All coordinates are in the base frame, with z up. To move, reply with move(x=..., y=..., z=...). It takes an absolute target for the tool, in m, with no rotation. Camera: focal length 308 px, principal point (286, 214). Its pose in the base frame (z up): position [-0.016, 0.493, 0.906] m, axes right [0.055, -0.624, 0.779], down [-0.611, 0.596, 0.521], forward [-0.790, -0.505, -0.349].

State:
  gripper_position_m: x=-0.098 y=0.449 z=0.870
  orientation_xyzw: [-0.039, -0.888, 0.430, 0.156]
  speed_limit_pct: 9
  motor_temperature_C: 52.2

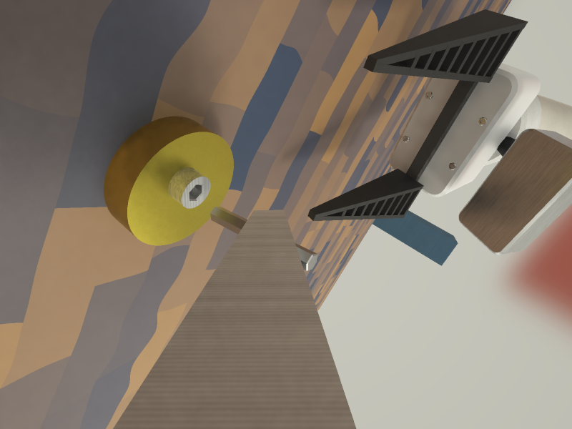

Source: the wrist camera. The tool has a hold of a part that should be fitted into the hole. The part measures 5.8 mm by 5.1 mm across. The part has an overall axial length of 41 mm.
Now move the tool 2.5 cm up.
move(x=-0.098, y=0.449, z=0.895)

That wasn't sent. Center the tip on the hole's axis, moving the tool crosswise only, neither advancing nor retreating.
move(x=-0.095, y=0.449, z=0.870)
